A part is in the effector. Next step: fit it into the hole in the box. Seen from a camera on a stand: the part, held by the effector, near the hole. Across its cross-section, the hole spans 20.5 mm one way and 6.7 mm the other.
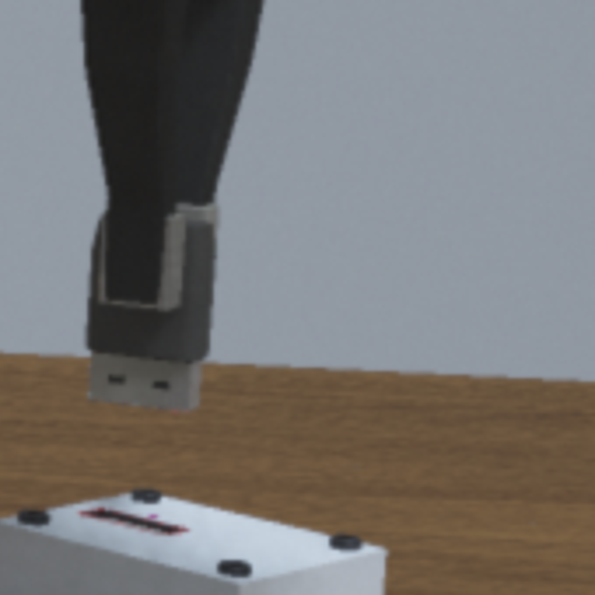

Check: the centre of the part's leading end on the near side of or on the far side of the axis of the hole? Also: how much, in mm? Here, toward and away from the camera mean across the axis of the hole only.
Hard to tell from this view: somewhere between 1 mm to the near side and 12 mm to the far side. I'd look again from closer, or from another side.
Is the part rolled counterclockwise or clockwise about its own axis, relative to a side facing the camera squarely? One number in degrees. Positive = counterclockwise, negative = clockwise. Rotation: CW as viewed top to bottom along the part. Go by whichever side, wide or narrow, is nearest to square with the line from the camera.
-19
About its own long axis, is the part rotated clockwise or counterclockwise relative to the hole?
counterclockwise
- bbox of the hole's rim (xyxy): [80, 509, 186, 534]
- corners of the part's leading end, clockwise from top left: (87, 399), (99, 395), (198, 408), (187, 412)
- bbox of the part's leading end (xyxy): [87, 395, 198, 412]
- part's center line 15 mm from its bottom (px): (148, 326)
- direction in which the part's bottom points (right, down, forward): [-0.04, 0.98, 0.19]
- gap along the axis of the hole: 23 mm
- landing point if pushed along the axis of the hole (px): (135, 519)
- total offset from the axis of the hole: 2 mm
